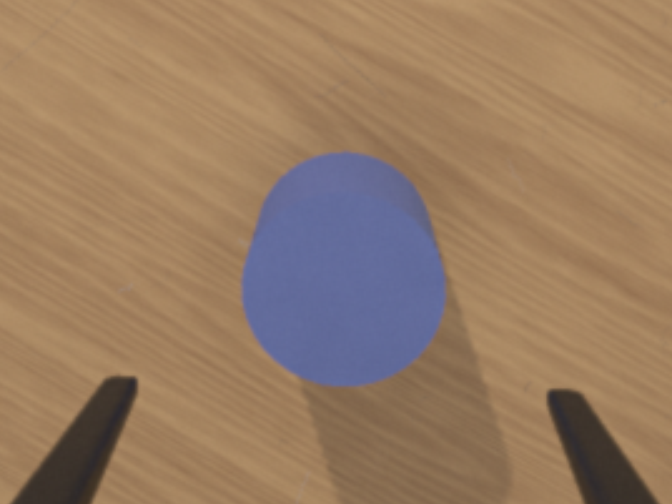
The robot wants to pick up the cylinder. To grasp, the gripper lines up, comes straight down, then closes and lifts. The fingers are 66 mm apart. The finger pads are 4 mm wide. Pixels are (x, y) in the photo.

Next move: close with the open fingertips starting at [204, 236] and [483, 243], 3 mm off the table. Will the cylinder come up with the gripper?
Yes
